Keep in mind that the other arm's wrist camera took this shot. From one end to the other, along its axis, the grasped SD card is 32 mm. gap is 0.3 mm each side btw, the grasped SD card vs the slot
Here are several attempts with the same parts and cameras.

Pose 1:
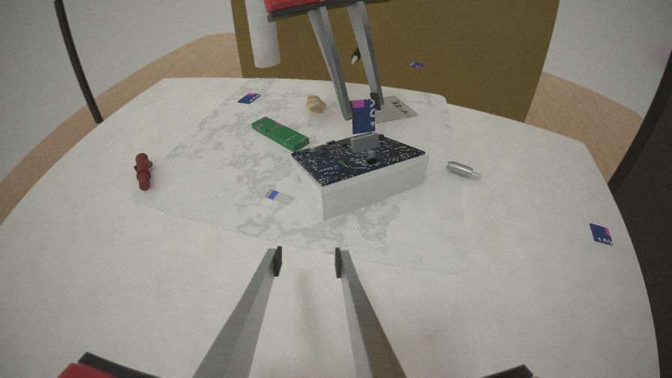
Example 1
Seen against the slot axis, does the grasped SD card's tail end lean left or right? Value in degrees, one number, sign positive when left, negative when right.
-6
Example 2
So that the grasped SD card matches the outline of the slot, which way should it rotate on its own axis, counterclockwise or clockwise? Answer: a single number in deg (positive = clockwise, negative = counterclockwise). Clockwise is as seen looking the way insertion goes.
2
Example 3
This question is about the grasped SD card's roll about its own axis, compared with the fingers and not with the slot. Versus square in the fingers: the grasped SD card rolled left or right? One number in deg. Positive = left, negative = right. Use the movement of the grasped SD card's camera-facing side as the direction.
0
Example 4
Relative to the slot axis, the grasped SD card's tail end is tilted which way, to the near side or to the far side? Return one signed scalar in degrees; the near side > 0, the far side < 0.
-1
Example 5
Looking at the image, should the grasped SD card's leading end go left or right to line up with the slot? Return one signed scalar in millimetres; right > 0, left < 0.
0.0
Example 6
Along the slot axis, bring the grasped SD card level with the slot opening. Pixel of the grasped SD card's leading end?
[364, 135]

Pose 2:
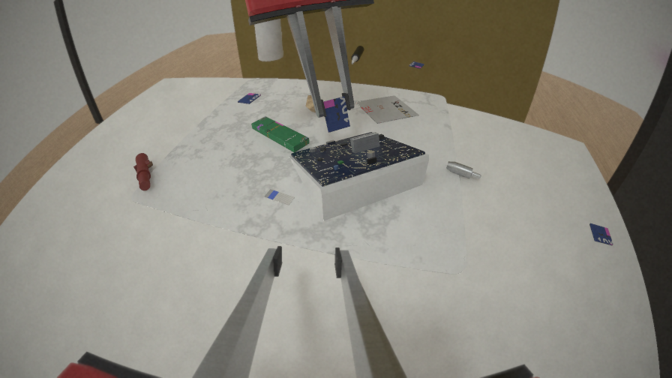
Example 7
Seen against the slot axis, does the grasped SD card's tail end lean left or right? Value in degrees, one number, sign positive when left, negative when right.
2
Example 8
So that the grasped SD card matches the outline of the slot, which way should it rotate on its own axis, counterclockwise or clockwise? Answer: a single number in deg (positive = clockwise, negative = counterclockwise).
-2
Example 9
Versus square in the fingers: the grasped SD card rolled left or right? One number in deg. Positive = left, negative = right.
0
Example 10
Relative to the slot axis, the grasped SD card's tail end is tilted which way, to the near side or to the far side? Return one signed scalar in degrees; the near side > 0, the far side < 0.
1
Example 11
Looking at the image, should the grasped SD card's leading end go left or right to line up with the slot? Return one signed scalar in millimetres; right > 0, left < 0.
23.9
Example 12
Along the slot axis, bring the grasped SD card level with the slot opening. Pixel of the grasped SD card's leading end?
[340, 134]

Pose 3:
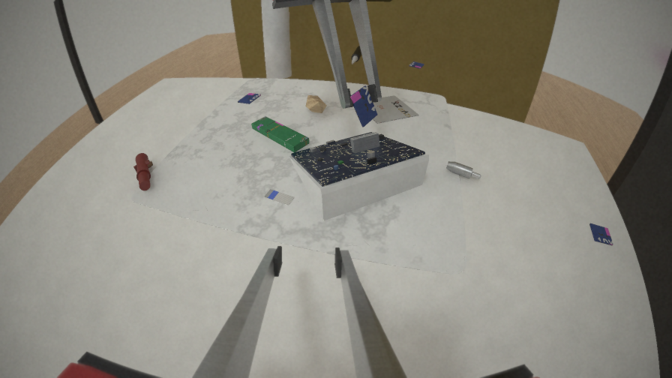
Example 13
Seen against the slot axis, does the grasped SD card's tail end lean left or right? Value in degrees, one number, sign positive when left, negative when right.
14
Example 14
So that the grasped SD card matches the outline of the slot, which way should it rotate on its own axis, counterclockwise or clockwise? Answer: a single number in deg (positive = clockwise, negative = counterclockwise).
22
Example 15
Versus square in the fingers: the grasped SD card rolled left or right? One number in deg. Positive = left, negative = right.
-22
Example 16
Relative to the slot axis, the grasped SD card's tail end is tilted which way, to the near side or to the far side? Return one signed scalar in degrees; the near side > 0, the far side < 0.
9
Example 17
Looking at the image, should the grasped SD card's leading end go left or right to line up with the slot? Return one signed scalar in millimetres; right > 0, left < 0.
-7.3
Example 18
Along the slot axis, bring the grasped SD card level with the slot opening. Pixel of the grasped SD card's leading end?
[371, 134]

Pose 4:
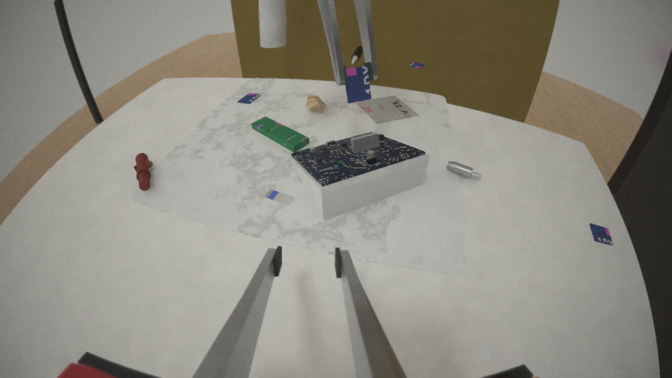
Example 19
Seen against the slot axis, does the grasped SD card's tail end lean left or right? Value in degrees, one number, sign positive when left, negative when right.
0
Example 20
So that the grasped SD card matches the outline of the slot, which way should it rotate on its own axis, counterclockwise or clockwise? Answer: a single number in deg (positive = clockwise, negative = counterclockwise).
0
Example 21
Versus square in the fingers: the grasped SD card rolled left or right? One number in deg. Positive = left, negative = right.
0
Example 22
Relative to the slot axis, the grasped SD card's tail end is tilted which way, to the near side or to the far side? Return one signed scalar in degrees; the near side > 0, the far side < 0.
0
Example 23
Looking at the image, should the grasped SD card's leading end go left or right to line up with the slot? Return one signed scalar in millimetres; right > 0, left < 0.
0.0
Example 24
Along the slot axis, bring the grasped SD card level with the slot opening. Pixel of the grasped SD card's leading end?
[364, 135]

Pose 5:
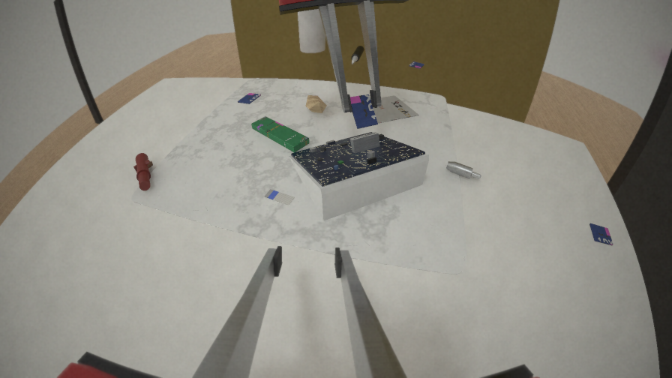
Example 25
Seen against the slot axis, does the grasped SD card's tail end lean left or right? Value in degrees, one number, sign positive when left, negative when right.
9
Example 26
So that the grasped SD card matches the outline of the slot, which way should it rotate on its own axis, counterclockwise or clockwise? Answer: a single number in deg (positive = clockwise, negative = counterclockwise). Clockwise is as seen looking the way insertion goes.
8
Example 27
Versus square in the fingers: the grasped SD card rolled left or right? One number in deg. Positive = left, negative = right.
-19
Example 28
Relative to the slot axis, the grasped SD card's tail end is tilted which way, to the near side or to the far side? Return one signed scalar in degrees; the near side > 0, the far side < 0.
-19
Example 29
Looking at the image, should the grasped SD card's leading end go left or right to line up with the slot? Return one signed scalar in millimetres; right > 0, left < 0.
-4.4
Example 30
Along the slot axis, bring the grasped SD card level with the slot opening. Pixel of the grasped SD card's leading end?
[368, 133]

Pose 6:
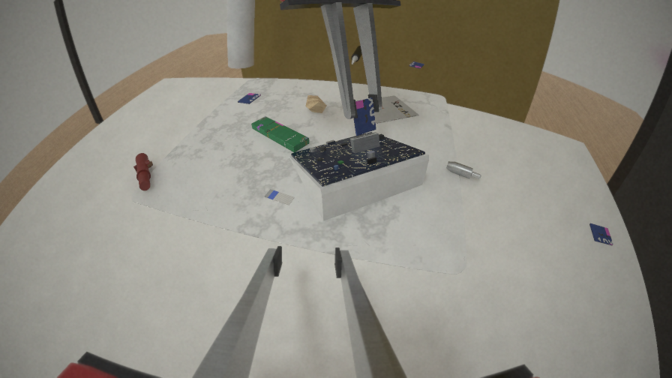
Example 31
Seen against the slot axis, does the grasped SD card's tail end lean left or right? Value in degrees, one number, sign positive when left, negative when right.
0
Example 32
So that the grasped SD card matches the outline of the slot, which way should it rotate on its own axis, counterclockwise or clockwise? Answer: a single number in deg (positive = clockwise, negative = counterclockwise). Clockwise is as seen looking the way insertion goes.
11
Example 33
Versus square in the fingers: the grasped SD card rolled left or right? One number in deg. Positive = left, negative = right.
0
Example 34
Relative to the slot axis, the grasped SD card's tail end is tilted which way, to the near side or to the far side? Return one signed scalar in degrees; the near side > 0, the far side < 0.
0
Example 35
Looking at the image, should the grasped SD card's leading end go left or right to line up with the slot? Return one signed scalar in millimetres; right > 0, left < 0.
-2.1
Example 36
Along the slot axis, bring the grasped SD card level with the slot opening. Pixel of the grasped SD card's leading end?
[366, 135]

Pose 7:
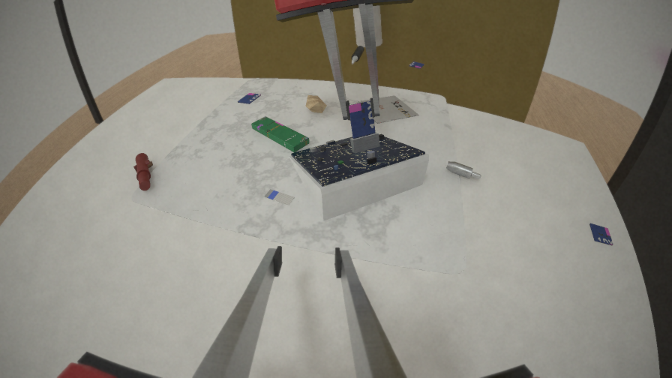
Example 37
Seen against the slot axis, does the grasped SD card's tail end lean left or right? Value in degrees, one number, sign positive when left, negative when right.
0
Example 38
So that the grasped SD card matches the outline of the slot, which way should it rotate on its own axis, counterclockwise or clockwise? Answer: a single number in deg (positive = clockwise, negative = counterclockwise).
0
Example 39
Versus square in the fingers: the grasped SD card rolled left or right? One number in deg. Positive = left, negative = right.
-30
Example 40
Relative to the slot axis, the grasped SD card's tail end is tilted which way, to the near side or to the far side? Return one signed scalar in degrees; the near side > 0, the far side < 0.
0
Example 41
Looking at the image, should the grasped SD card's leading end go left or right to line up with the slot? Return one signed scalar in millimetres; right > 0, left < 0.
0.1
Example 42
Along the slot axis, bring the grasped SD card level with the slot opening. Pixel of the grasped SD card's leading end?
[364, 135]

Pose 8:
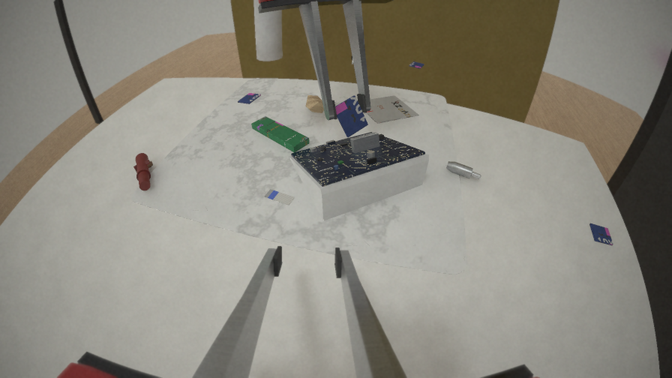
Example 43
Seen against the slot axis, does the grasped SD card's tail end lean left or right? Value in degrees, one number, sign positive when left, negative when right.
16
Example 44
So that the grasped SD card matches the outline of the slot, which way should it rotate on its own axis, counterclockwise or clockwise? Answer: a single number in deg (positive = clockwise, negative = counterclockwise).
0
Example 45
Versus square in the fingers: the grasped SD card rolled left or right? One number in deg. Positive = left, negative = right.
0
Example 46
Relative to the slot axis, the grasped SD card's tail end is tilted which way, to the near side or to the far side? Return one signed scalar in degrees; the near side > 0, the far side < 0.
9
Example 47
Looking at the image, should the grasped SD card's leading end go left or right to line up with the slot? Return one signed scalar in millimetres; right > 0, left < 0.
5.7
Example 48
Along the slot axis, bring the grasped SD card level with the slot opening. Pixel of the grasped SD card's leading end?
[358, 137]
